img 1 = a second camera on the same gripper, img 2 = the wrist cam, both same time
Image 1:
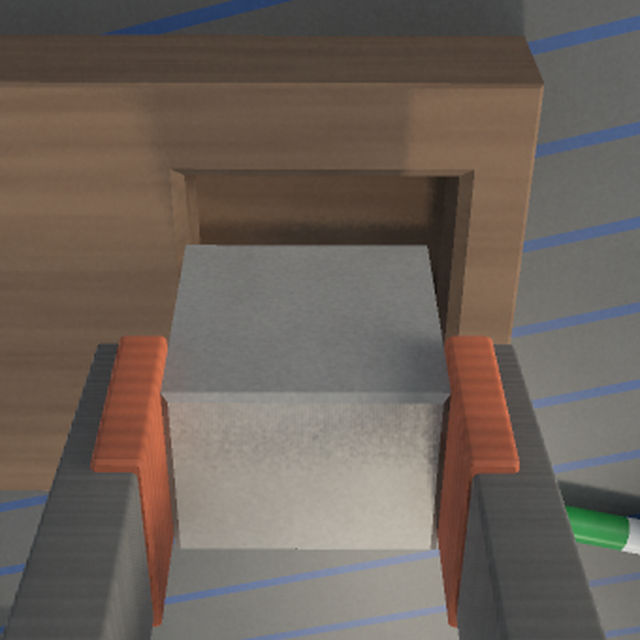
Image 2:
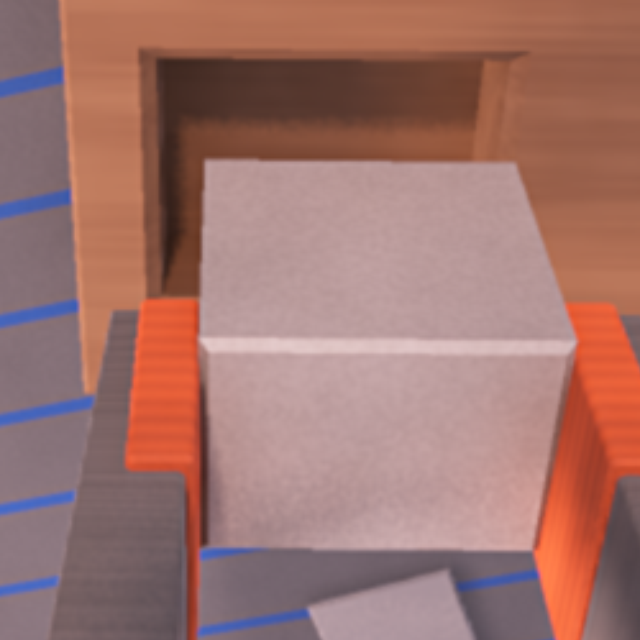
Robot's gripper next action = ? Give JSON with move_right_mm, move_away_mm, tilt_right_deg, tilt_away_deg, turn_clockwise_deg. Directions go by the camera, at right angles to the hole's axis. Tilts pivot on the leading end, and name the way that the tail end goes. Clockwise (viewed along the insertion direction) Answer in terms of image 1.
{"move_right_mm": 2.4, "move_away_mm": 1.1, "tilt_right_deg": 0, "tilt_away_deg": 0, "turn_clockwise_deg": 0}
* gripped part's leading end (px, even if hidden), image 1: [306, 317]
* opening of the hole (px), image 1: [321, 276]
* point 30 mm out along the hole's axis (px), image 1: [322, 379]
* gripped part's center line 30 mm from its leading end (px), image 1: [305, 434]
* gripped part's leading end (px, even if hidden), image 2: [352, 257]
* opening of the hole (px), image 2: [327, 192]
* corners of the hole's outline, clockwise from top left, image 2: [155, 63], [513, 67], [480, 306], [160, 303]
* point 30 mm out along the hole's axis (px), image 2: [340, 315]
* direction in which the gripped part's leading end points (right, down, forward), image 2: [0.00, -0.61, 0.79]
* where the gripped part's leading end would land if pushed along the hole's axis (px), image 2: [345, 200]
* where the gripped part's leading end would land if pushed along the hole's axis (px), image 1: [306, 270]
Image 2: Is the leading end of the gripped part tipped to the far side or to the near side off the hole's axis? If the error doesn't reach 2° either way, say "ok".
ok
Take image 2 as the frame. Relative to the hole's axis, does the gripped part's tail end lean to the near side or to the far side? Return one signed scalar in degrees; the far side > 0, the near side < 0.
0
